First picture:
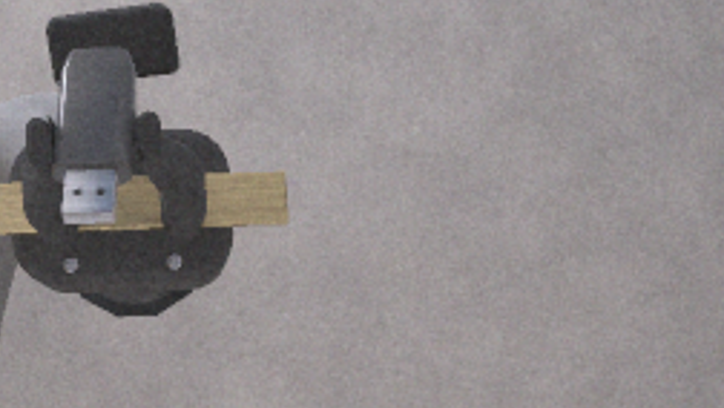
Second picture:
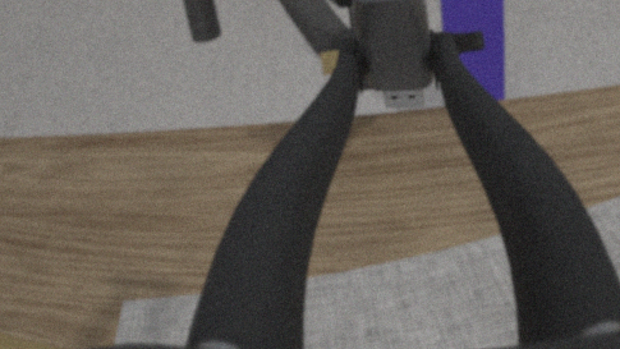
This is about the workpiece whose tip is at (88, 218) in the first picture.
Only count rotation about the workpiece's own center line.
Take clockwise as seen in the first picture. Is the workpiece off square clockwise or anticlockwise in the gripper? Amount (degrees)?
4° anticlockwise

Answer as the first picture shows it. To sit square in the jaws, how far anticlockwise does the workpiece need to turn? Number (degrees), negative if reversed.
-4
